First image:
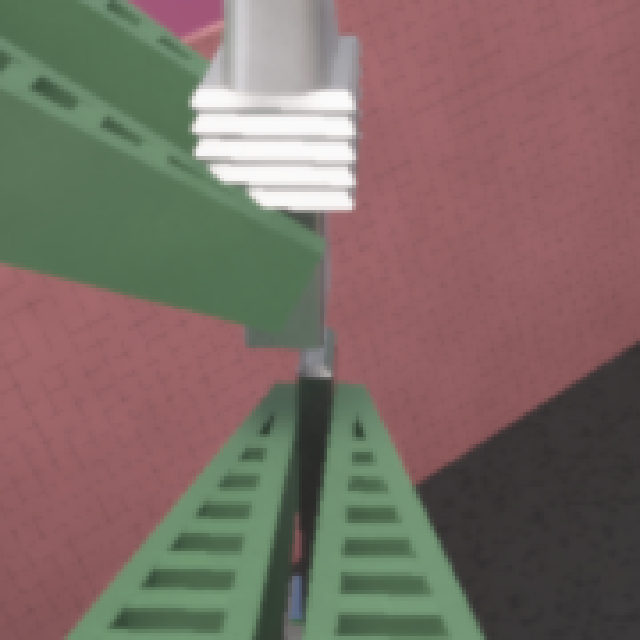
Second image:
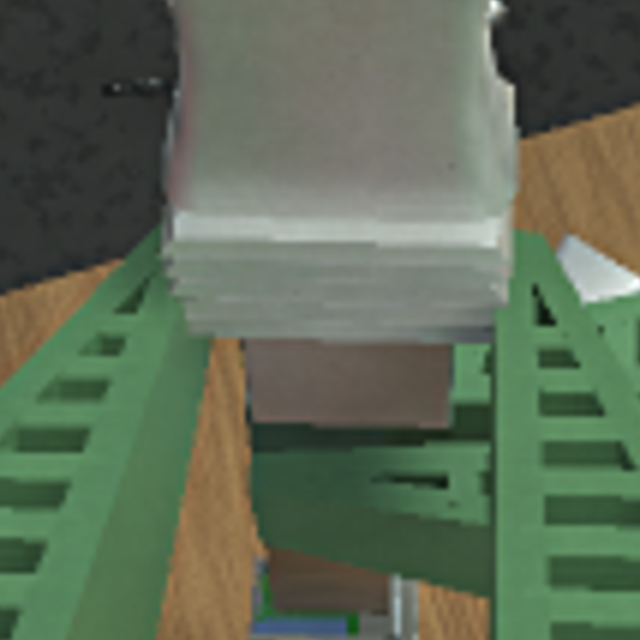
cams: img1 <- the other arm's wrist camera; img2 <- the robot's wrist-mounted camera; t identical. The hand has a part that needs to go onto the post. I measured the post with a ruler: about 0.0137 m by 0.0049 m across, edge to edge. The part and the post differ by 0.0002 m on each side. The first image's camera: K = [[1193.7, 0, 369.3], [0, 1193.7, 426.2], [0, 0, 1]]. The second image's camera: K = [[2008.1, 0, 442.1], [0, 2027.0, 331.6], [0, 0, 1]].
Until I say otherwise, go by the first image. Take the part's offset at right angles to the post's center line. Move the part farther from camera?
Yes

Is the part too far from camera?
No

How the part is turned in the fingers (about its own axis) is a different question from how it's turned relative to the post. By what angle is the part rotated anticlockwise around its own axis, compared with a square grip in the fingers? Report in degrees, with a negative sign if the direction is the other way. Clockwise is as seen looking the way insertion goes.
0

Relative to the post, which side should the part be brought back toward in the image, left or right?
Right

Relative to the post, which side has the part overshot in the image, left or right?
Left

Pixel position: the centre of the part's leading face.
[289, 317]

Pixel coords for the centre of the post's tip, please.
[316, 345]

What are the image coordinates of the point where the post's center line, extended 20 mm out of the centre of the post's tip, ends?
[315, 212]

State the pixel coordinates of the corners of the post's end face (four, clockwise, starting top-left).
[310, 326], [327, 327], [323, 364], [305, 364]

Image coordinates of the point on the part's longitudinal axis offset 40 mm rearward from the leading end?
[281, 14]

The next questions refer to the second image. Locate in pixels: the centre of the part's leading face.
[353, 380]

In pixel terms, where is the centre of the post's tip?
[314, 383]

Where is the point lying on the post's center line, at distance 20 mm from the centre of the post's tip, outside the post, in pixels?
[304, 268]

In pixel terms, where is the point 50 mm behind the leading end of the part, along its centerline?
[333, 29]

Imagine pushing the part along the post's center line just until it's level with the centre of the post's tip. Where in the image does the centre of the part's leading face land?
[355, 414]

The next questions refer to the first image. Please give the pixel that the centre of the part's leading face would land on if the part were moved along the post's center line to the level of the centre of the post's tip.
[290, 359]
